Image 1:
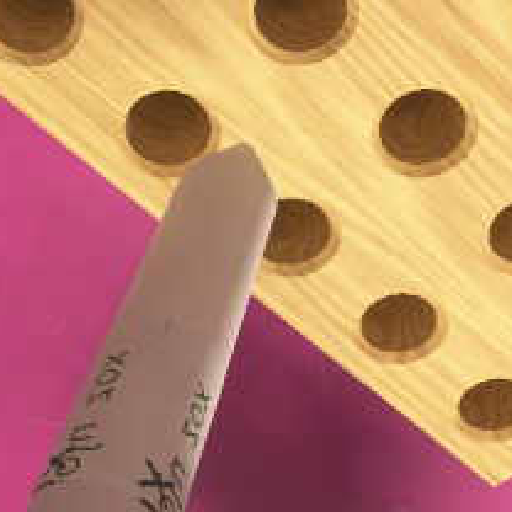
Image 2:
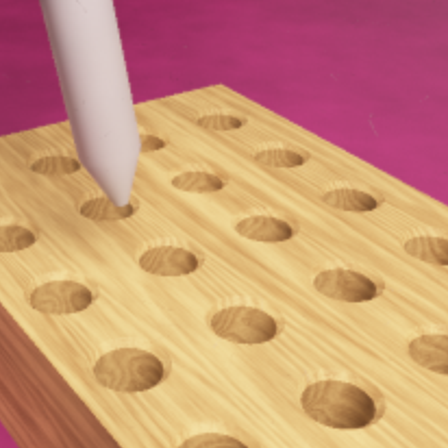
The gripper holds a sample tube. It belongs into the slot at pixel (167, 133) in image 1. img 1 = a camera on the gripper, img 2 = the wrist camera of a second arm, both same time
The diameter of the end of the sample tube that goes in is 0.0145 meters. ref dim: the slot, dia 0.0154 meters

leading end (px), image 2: (120, 203)
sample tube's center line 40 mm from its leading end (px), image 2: (83, 31)
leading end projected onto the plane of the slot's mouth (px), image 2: (120, 279)

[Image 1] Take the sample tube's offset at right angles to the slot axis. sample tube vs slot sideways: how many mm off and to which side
13 mm, right

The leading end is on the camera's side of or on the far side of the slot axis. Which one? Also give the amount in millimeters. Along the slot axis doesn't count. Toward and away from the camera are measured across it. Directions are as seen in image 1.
camera's side, 9 mm
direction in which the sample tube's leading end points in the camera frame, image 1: [0.22, -0.54, 0.81]
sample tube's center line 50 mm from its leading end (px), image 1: (161, 367)
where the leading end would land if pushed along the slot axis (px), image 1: (241, 88)
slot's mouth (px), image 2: (60, 291)
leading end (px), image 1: (244, 153)

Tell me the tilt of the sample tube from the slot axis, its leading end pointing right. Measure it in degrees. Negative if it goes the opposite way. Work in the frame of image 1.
+12

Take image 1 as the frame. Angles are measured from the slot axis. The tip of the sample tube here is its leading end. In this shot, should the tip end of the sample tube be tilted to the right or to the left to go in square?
It should be tilted to the left.
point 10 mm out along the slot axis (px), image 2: (59, 257)

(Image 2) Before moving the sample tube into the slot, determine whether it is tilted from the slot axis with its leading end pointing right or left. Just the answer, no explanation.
right

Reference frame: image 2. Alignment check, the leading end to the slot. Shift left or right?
left

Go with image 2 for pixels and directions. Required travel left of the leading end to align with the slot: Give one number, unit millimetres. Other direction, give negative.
+15

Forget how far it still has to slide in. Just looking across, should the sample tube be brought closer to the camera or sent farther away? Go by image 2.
closer
